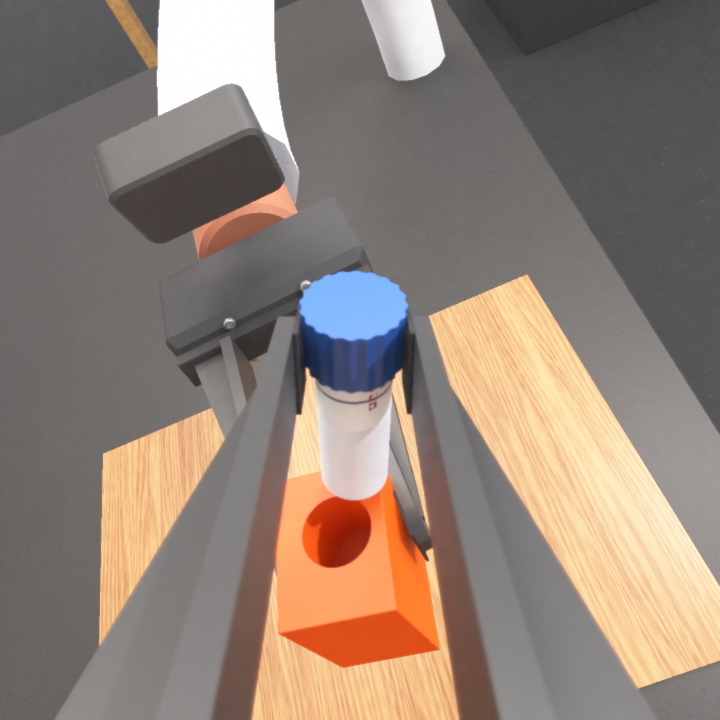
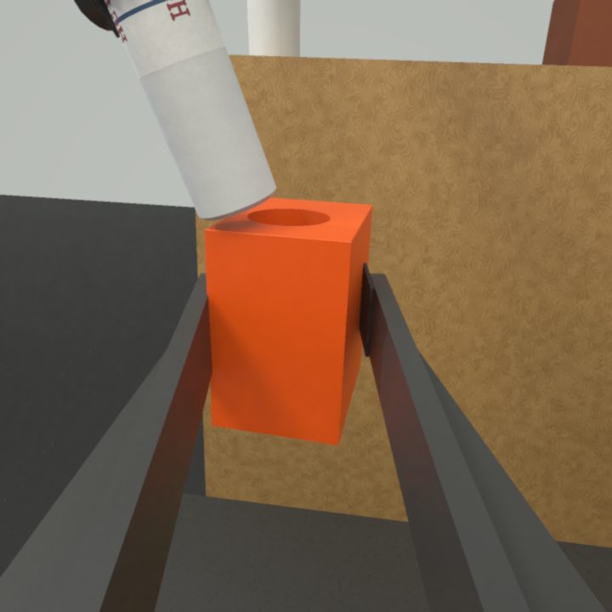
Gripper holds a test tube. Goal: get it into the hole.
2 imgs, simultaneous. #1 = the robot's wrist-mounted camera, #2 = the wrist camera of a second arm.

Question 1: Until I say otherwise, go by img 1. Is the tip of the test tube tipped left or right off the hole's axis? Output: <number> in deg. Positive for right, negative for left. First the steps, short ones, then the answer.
Tip at [354, 474]
50 mm back along its center line: [353, 334]
If it were straight, that would be at [275, 372]
The difference has a component of 72.0 px right
At about 4.59 px/mm, that's 72.0 / 4.59 = 15.7 mm
Its rear end leans asin(15.7 / 50) = 18° that way, so its tip points left
=> -18

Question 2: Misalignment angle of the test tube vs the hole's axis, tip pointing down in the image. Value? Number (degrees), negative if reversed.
10

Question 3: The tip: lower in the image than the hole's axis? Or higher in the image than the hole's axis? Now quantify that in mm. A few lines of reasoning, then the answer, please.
Tip at [354, 474], hole at [336, 530]
Gap along the axis ≈ 4.3 mm
Pushed straight in, it lands at [359, 480]
Its miss has a component of 47.2 px up in the image
Scale that way ≈ 3.56 px/mm
Offset = 47.2 / 3.56 = 13.3 mm
=> 13.3 mm higher

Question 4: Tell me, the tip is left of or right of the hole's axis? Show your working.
Tip at [354, 474], hole at [336, 530]
Gap along the axis ≈ 4.3 mm
Pushed straight in, it lands at [359, 480]
Its miss has a component of 22.9 px right
Scale that way ≈ 3.59 px/mm
Offset = 22.9 / 3.59 = 6.4 mm
=> right
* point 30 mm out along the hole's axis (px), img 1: [290, 484]
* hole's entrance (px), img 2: [288, 216]
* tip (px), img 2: [239, 205]
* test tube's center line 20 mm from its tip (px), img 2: [201, 110]
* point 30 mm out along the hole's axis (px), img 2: [291, 75]
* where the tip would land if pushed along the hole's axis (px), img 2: [239, 225]

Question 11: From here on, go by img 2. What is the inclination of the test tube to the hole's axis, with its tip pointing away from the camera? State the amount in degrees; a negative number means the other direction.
2

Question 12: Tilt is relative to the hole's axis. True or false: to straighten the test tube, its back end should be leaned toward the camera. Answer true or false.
false
